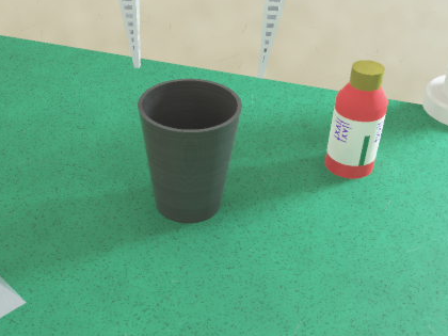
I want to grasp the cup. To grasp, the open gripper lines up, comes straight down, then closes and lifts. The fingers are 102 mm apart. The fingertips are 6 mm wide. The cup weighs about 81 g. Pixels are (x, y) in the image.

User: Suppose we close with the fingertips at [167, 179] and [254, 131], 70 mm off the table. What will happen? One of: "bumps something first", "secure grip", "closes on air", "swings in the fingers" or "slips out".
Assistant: slips out
